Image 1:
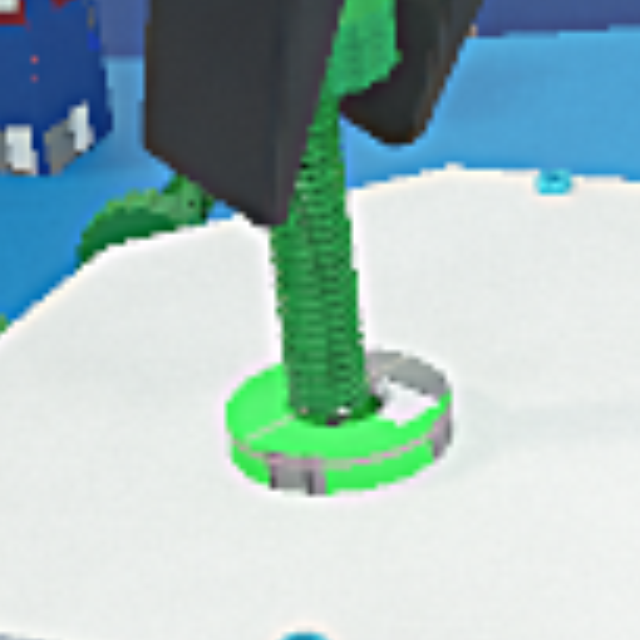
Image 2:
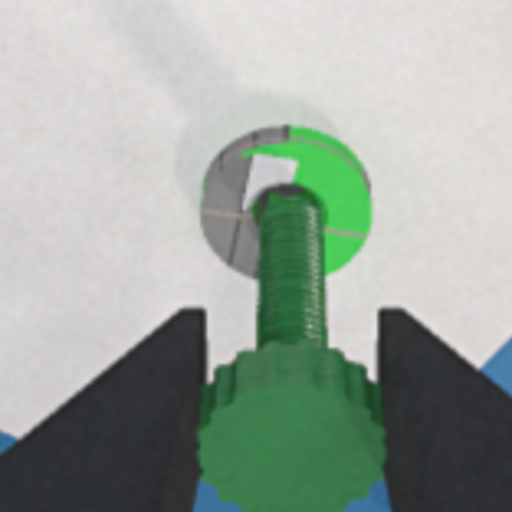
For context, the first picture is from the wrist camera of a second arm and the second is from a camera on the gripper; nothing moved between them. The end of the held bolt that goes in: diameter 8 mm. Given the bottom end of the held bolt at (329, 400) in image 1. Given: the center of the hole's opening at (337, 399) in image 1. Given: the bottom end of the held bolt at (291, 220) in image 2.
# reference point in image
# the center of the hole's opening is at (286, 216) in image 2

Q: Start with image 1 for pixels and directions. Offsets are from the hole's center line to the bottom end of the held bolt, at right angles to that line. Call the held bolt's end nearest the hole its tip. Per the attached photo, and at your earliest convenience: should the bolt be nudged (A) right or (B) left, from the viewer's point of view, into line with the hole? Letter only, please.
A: A
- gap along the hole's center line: 0 mm
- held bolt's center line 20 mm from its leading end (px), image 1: (306, 205)
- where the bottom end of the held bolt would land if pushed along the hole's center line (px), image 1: (329, 401)
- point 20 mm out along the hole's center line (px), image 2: (285, 321)
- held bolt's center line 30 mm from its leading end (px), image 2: (291, 388)
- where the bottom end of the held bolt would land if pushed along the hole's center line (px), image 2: (291, 220)
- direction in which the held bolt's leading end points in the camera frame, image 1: [0.10, 0.93, 0.34]
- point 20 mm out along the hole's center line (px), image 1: (315, 205)
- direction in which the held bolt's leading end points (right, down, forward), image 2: [0.00, -0.58, 0.81]
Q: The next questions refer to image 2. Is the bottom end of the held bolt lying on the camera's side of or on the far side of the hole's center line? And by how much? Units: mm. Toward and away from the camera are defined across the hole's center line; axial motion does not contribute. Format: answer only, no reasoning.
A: far side, 1 mm
